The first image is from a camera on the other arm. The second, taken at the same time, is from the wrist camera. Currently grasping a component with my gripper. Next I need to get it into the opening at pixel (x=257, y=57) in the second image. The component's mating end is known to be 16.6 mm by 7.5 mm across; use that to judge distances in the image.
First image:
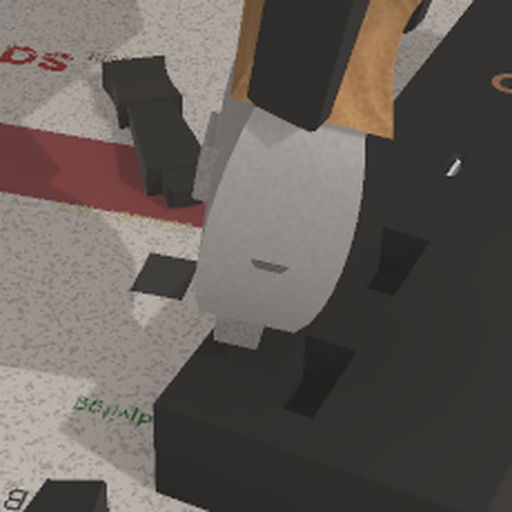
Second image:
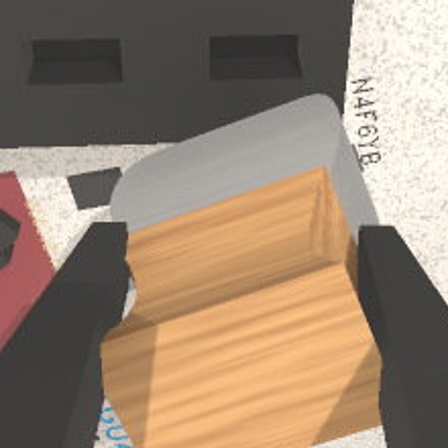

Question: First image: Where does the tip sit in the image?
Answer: (237, 314)
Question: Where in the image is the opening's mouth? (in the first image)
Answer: (309, 375)
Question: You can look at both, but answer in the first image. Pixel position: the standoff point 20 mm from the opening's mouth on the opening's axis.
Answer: (314, 282)
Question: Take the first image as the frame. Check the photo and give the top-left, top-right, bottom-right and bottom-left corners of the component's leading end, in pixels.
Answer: (221, 281), (261, 290), (255, 349), (213, 340)
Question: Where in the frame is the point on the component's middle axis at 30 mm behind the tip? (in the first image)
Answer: (281, 173)
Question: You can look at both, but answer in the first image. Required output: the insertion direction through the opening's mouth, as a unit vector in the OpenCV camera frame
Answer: [-0.06, 0.75, 0.66]
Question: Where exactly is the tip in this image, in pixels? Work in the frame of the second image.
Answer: (246, 136)
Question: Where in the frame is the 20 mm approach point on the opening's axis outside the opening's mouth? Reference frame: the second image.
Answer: (266, 112)
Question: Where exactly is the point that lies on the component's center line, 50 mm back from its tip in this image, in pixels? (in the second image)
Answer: (246, 264)
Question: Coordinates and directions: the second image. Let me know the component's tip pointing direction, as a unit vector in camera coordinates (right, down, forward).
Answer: [0.00, -0.41, 0.91]
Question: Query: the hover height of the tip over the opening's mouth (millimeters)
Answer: 6.0 mm
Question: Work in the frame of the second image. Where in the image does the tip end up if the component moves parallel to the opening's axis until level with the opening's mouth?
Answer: (244, 120)
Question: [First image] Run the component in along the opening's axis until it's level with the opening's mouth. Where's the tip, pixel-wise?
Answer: (237, 341)
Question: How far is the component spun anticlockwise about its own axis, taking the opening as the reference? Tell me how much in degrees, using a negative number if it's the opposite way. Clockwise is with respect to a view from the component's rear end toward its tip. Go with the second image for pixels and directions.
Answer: 22
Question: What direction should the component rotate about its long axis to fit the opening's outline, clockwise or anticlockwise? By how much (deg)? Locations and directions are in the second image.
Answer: clockwise, 22°
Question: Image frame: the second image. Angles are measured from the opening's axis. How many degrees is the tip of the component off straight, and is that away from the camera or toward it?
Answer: 12°, away from the camera
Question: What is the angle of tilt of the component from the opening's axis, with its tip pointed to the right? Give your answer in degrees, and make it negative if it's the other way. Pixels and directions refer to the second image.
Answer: 3
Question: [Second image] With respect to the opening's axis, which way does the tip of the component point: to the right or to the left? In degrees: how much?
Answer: right, 3°
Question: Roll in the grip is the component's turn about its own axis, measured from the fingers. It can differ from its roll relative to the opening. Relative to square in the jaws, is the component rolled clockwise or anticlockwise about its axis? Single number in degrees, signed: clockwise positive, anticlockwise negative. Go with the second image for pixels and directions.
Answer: -22
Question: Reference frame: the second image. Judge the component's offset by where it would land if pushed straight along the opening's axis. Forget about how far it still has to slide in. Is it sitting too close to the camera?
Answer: No
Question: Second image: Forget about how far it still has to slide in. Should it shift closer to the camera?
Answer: Yes
